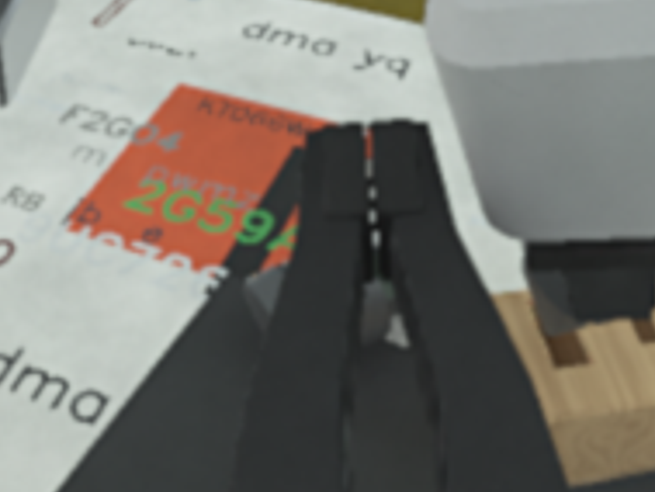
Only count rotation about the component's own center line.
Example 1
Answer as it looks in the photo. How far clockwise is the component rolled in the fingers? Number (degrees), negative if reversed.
-23
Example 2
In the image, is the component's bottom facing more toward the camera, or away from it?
Away
